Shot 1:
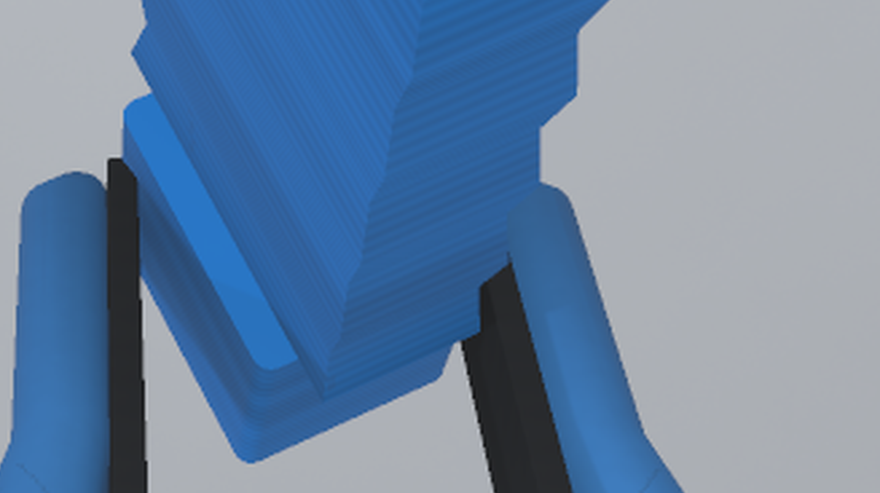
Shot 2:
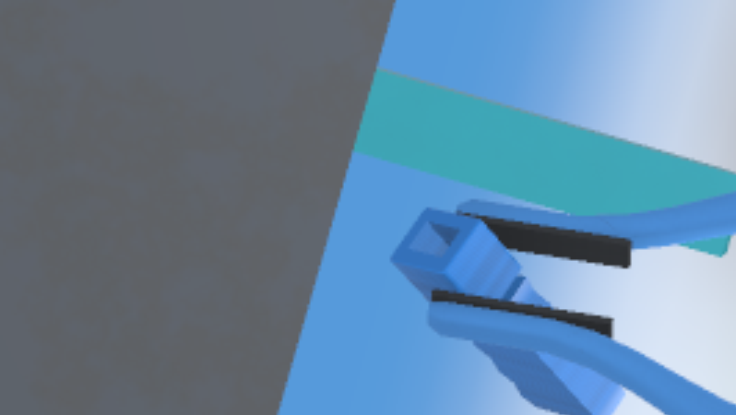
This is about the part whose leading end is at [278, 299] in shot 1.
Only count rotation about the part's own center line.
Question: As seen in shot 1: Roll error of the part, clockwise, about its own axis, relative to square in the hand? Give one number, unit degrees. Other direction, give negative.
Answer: -26
